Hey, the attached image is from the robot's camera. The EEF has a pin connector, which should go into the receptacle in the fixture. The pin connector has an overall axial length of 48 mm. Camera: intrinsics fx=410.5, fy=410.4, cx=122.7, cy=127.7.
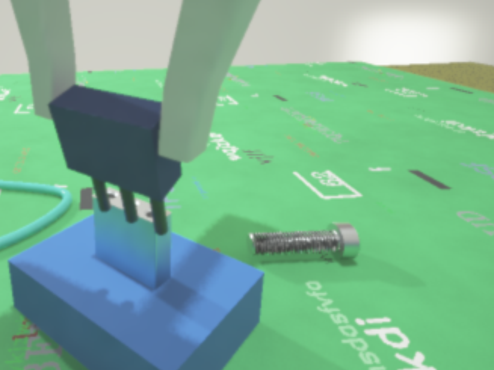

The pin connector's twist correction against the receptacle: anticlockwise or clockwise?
The twist correction is clockwise.
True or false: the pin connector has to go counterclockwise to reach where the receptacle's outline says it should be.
False.
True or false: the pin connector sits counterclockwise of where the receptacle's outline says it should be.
True.
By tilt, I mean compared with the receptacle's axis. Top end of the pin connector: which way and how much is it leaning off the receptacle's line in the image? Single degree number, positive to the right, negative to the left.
-8°
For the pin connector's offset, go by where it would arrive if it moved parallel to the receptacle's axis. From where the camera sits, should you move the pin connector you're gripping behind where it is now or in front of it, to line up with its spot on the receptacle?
Behind
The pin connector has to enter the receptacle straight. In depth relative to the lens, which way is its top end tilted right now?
Toward the lens
